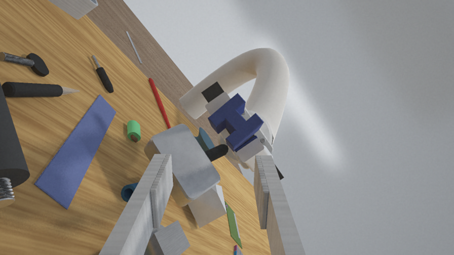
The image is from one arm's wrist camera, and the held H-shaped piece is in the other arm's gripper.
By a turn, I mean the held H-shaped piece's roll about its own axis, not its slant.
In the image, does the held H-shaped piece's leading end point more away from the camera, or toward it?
toward

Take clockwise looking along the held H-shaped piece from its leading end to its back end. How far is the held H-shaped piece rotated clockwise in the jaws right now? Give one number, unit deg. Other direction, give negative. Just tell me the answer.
-7

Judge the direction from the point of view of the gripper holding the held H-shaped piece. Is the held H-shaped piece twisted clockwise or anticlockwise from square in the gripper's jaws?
clockwise

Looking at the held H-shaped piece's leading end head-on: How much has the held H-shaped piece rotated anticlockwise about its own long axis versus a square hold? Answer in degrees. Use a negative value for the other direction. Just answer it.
7

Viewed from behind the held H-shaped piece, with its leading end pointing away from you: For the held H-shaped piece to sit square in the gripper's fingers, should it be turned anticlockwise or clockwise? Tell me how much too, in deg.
anticlockwise, 7°
